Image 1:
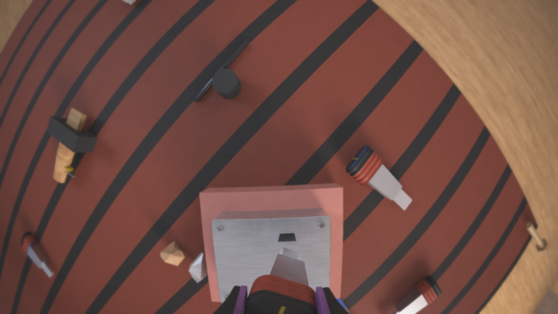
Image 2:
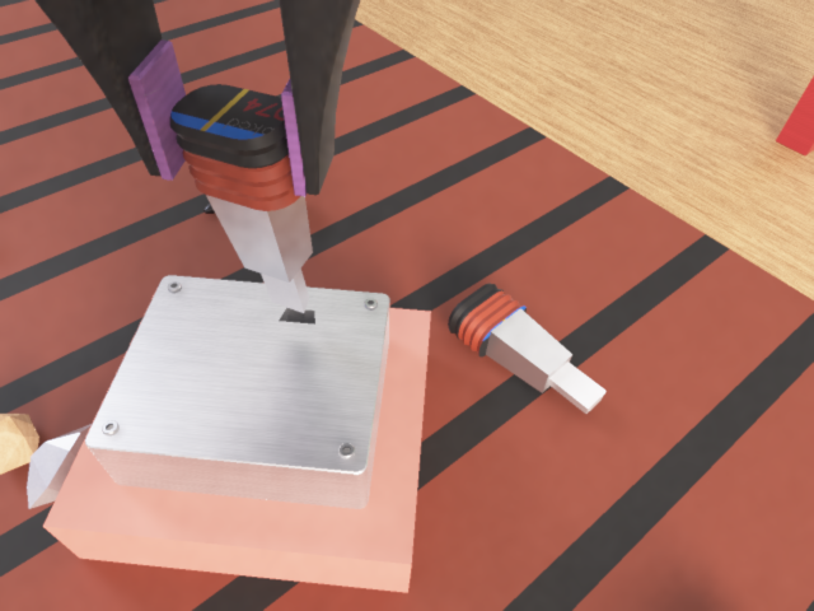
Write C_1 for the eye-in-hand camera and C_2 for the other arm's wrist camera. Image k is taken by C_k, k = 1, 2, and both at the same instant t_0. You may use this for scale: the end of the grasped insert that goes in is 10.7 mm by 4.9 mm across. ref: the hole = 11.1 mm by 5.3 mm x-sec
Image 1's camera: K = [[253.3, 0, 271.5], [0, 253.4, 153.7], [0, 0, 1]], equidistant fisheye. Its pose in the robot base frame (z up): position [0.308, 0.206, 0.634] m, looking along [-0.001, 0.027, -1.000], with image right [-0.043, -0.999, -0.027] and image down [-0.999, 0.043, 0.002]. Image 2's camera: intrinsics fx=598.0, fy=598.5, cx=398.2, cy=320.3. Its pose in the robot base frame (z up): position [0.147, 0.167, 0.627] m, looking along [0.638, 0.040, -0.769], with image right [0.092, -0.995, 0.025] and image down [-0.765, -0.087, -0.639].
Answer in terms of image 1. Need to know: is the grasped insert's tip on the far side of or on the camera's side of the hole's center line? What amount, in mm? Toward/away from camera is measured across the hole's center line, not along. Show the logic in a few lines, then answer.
Image 1: leading end at [289, 253], hole at [287, 237]
Image 2: leading end at [292, 301], hole at [298, 315]
Let g be the gap along the axis, d the offset away from image 1's camera, and s the offset to the right in image 1
s ≈ 0.3 mm
In image 1 it looks 8.9 mm out along the axis: 0.33 g + 0.95 d = 8.9
In image 2 it looks 4.2 mm out along the axis: 0.65 g - 0.73 d - 0.19 s = 4.2
Solving: g = 12.3 mm, d = 5.1 mm
Answer: far side, 5.1 mm

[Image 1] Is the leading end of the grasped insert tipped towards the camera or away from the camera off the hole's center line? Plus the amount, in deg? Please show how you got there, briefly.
If it were straight, the grasped insert would be seen about 23° from end-on
It's seen about 25° from end-on
Its tail end leans 25 - 23 = 2° away from the camera, so its leading end points towards the camera
Answer: towards, 2°

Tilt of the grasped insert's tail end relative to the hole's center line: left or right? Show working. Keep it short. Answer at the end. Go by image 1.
Leading end at [289, 253]
50 mm back along its center line: [281, 307]
If it were straight, that would be at [294, 302]
The difference has a component of 12.7 px left
At about 2.71 px/mm, that's 12.7 / 2.71 = 4.7 mm
Its tail end leans asin(4.7 / 50) = 5° that way, so its leading end points right
Answer: left

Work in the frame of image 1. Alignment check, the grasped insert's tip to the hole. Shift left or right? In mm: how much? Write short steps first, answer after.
Leading end at [289, 253], hole at [287, 237]
Gap along the axis ≈ 12.2 mm
Pushed straight in, it lands at [288, 245]
Its miss has a component of 0.5 px right
Scale that way ≈ 1.68 px/mm
Offset = 0.5 / 1.68 = 0.3 mm
Answer: left, 0.3 mm

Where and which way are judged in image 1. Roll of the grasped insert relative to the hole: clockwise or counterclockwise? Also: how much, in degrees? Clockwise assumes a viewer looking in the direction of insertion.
clockwise, 21°

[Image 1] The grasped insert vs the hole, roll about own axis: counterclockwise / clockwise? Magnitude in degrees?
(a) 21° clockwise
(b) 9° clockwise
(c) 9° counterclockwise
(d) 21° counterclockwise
a
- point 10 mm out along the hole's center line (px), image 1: [287, 243]
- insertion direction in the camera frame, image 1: [0.03, 0.00, 1.00]
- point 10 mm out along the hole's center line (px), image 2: [295, 293]
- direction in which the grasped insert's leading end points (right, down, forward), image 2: [0.07, 0.61, 0.79]
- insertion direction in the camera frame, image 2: [-0.03, 0.64, 0.77]
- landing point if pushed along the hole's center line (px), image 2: [297, 329]
